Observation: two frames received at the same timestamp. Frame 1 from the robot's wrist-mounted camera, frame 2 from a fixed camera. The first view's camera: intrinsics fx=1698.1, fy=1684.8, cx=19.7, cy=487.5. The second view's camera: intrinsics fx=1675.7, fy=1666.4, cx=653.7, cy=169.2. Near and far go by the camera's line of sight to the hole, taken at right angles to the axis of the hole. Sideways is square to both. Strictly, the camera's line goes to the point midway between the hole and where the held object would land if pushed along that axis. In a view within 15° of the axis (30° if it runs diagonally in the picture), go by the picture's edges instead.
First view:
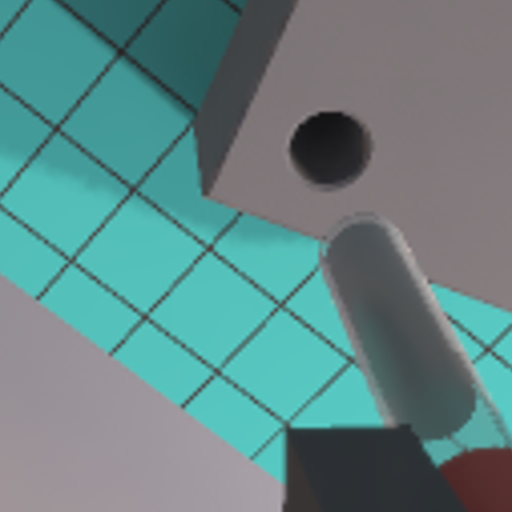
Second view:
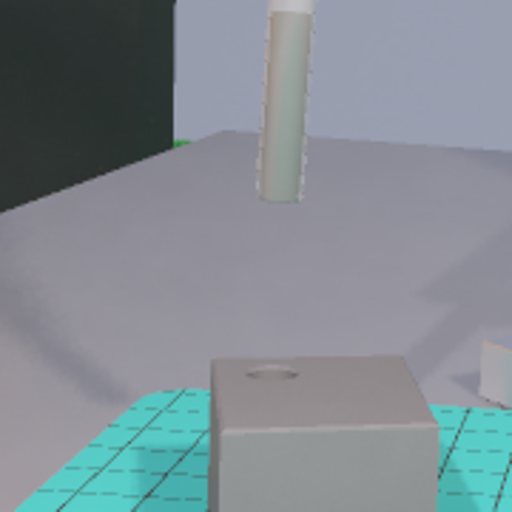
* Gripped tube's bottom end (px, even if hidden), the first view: [360, 252]
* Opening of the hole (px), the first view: [328, 150]
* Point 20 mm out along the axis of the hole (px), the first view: [342, 193]
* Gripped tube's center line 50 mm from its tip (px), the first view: [438, 416]
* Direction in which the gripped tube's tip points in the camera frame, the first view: [0.01, -0.48, 0.88]
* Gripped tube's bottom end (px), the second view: [279, 198]
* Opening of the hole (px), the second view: [272, 372]
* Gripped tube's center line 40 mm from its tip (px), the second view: [289, 39]
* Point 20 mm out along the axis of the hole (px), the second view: [274, 295]
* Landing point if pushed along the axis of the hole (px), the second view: [274, 371]
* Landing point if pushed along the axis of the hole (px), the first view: [324, 145]

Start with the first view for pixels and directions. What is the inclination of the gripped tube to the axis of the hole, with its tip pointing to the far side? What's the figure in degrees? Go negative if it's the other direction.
0

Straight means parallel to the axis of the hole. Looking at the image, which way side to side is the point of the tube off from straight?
Left

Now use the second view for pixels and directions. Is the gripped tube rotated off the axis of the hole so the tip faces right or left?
Left
